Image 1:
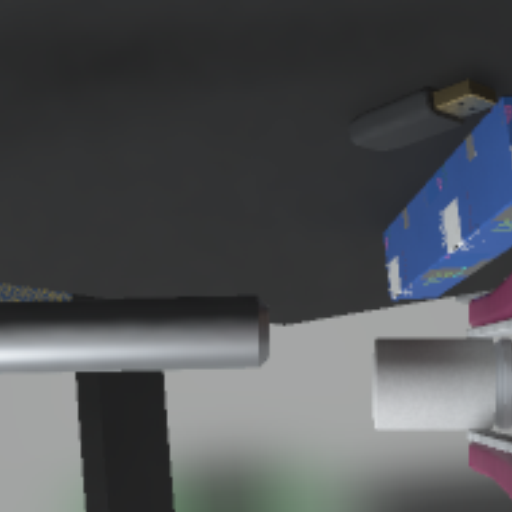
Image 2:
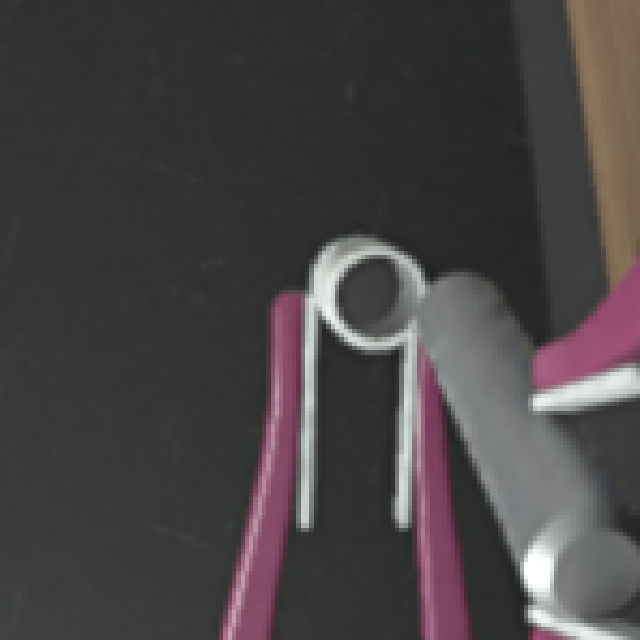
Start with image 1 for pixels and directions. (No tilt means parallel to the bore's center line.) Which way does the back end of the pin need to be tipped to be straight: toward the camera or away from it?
The back end needs to be tipped away from the camera.
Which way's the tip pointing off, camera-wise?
Away from the camera.
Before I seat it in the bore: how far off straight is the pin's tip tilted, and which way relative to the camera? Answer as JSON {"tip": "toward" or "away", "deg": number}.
{"tip": "away", "deg": 11}
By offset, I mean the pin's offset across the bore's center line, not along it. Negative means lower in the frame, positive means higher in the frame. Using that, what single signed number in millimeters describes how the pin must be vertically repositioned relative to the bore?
-9.7 mm
